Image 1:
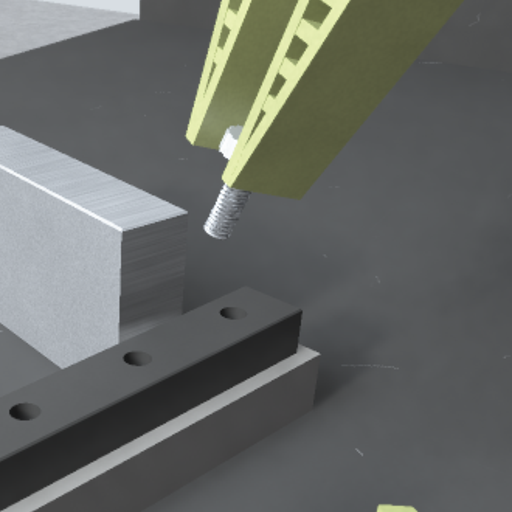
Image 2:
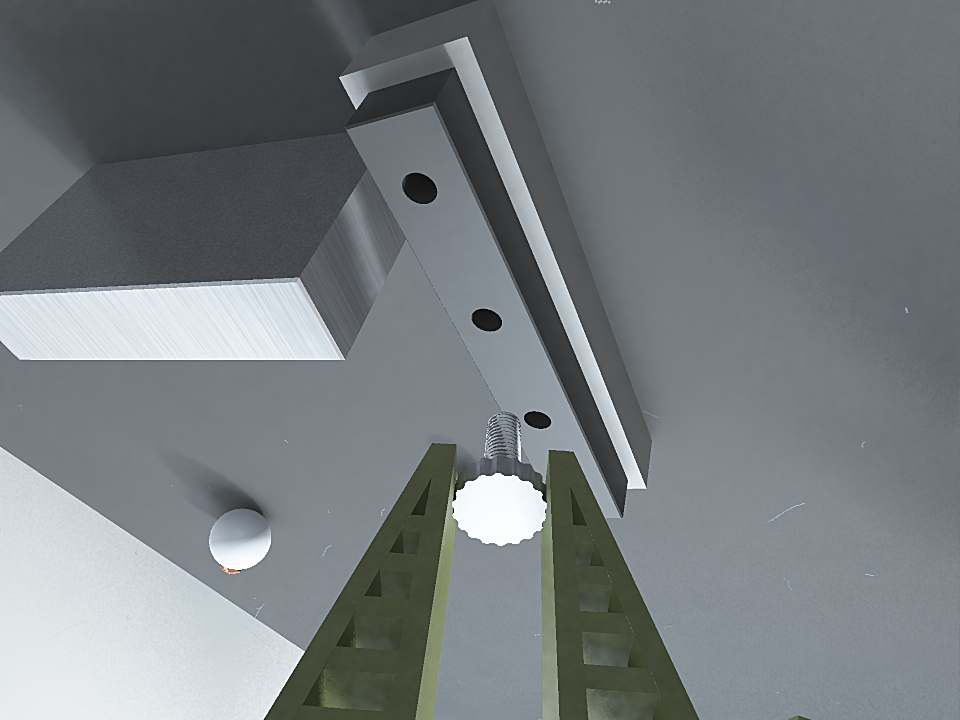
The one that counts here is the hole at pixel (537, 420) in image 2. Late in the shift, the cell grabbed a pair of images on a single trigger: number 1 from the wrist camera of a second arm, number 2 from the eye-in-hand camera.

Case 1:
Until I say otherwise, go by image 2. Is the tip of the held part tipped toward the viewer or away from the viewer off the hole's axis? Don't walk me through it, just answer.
away
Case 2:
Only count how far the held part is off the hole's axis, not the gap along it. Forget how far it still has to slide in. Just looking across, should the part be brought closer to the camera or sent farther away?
farther away
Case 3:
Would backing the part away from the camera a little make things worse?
No
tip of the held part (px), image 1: (216, 232)
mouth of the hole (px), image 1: (25, 411)
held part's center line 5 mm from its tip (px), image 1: (225, 212)
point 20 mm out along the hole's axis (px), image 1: (22, 332)
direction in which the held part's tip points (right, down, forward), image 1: [-0.31, 0.77, 0.56]
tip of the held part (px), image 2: (504, 424)
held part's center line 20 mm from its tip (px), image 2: (499, 503)
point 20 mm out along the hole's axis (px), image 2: (520, 486)
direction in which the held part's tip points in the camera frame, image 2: [0.06, -0.52, 0.85]
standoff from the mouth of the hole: 35 mm
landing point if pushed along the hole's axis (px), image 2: (543, 289)
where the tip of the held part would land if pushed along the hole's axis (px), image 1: (204, 374)
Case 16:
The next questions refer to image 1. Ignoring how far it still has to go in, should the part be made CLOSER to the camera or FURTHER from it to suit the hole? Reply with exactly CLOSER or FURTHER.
CLOSER
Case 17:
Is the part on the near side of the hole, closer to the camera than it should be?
No
